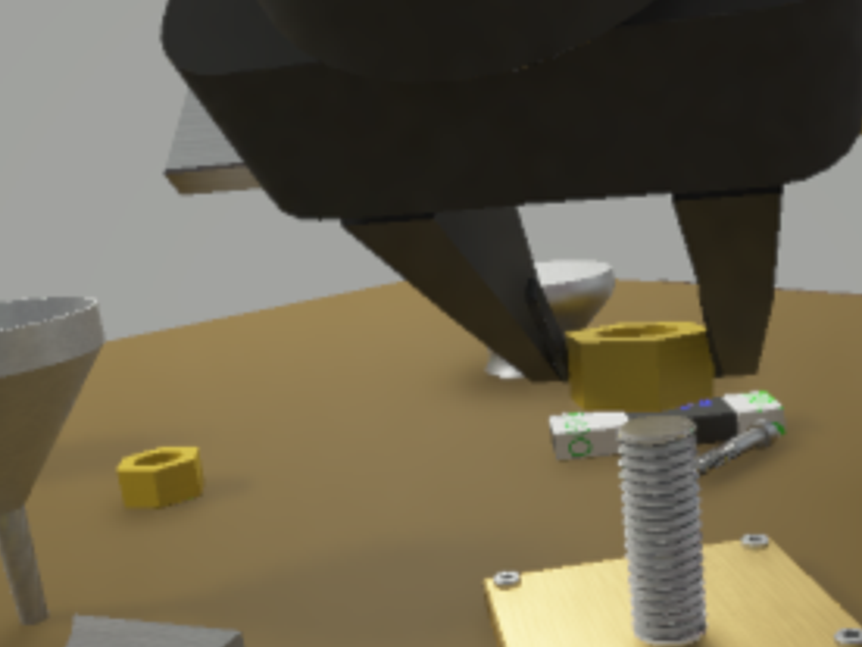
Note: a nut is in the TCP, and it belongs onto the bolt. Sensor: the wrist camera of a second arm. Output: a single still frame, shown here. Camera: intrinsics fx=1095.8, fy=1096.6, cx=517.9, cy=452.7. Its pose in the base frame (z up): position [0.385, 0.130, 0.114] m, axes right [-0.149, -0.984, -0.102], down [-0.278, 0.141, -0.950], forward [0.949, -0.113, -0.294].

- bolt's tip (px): [655, 425]
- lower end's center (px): [640, 399]
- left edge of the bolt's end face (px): [619, 428]
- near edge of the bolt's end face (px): [656, 435]
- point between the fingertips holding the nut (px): [642, 370]
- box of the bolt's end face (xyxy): [619, 415, 692, 436]
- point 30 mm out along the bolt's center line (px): [645, 274]
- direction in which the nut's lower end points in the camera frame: [0.08, 0.97, 0.23]
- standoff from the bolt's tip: 4.8 mm
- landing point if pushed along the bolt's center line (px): [642, 422]
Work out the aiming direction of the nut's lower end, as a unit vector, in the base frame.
[-0.07, 0.04, -1.00]
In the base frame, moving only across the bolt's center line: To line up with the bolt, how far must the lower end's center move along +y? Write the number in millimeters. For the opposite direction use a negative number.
-1.9
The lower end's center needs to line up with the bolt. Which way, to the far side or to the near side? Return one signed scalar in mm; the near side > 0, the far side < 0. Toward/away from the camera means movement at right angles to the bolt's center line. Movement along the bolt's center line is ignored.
2.8
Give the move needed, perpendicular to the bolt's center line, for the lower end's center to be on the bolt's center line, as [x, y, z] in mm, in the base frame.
[-3.4, -1.9, 0.0]
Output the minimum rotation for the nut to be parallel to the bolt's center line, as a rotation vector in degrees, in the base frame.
[-2, -4, 0]
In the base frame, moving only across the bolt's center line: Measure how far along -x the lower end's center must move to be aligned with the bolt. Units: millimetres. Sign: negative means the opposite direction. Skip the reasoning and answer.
3.4
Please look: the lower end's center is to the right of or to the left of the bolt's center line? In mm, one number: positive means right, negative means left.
-2.7
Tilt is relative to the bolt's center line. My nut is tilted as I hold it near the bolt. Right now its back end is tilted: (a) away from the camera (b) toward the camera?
a
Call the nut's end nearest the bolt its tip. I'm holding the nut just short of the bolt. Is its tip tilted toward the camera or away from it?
Toward the camera.
